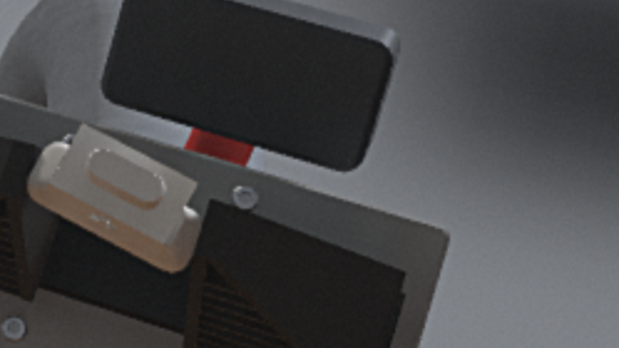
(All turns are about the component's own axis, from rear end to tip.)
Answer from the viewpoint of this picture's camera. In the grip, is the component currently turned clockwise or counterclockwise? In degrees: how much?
10° clockwise
